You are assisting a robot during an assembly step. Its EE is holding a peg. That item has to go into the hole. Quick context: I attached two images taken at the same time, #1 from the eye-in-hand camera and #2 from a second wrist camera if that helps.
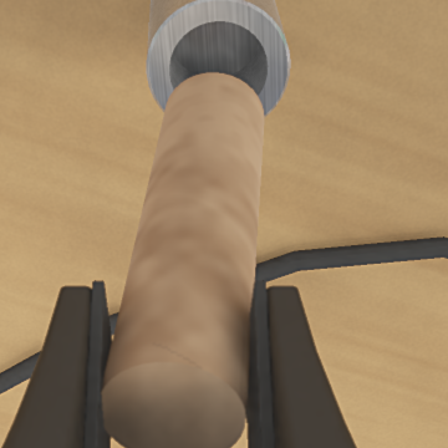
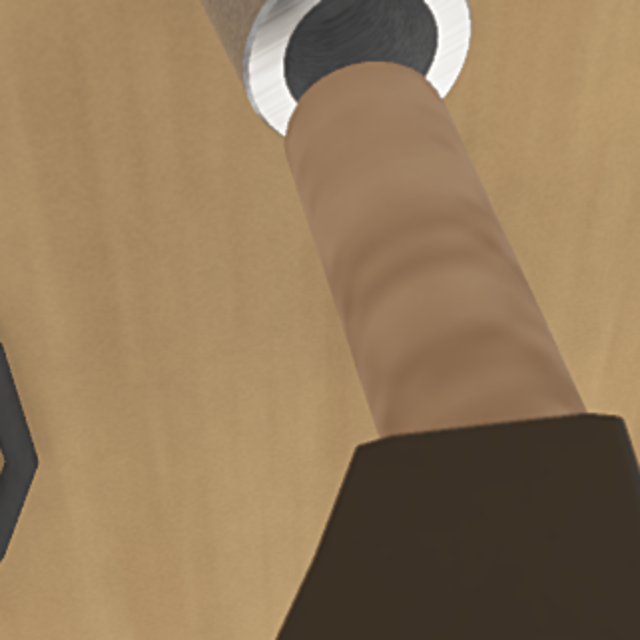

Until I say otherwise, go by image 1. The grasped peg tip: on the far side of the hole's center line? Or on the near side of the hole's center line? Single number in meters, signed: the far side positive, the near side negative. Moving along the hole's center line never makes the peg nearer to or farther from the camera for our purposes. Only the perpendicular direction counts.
0.0028

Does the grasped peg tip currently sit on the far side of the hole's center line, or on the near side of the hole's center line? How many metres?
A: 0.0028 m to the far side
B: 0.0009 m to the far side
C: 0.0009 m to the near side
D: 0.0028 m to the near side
A

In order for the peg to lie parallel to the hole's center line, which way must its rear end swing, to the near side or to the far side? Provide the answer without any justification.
Near side

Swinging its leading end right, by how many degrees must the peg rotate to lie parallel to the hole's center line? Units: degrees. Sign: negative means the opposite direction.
-7
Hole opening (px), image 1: (218, 70)
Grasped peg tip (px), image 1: (214, 118)
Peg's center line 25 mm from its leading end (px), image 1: (198, 229)
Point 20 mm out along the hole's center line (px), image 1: (224, 131)
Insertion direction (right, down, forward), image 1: [0.00, -0.57, 0.82]
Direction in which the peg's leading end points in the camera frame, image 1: [0.10, -0.64, 0.76]
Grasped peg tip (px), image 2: (367, 135)
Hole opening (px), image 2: (362, 54)
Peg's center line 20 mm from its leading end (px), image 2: (432, 300)
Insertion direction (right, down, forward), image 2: [-0.40, -0.74, 0.53]
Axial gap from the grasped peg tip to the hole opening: 0.0097 m
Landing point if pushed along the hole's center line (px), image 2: (326, 62)
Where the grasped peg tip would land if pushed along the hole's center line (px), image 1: (211, 90)
